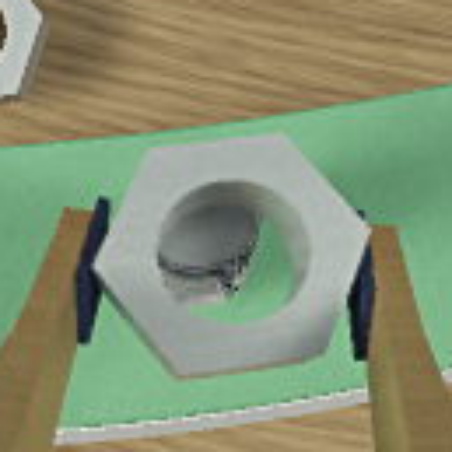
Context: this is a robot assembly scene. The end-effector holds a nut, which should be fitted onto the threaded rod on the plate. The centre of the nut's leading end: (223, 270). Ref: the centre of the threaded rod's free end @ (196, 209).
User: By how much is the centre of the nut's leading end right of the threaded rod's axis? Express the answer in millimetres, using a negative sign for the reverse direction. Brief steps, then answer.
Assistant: Leading end at (223, 270), threaded rod at (196, 209)
Gap along the axis ≈ 2.1 mm
Pushed straight on, it lands at (223, 272)
Its miss has a component of 27.5 px right
Scale that way ≈ 6.77 px/mm
Offset = 27.5 / 6.77 = 4.1 mm
Answer: 4.1
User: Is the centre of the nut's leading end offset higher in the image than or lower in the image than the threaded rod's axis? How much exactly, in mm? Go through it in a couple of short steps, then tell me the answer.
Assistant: Leading end at (223, 270), threaded rod at (196, 209)
Gap along the axis ≈ 2.1 mm
Pushed straight on, it lands at (223, 272)
Its miss has a component of 63.2 px down in the image
Scale that way ≈ 6.29 px/mm
Offset = 63.2 / 6.29 = 10.0 mm
Answer: 10.0 mm lower
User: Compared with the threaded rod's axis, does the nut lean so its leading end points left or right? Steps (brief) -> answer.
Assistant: Leading end at (223, 270)
10 mm back along its center line: (229, 259)
If it were straight, that would be at (224, 260)
The difference has a component of 5.0 px right
At about 7.36 px/mm, that's 5.0 / 7.36 = 0.7 mm
Its rear end leans asin(0.7 / 10) = 4° that way, so its leading end points left
Answer: Left
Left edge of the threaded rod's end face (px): (135, 207)
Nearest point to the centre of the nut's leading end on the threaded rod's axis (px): (196, 206)
